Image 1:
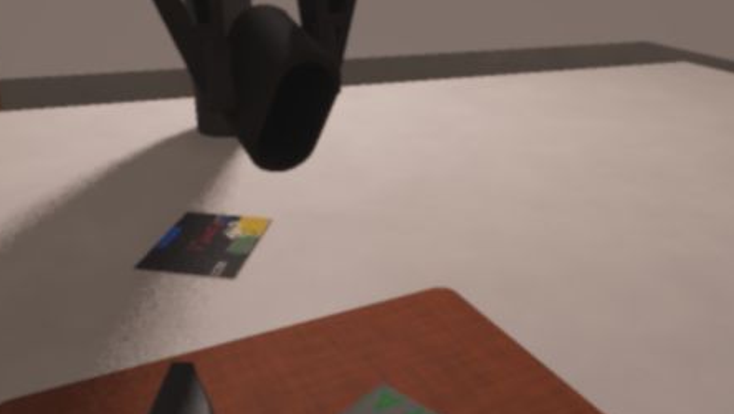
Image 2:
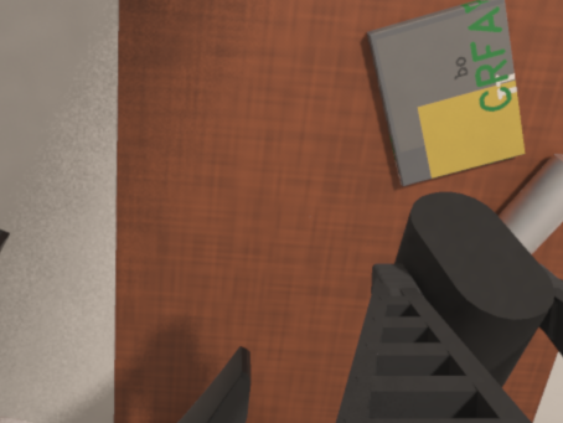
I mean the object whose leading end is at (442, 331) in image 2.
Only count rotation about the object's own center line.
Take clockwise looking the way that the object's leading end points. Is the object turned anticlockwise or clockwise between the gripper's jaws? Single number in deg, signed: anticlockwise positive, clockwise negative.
+16
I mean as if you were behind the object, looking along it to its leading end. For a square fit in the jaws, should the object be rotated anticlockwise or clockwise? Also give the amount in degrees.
16 degrees clockwise
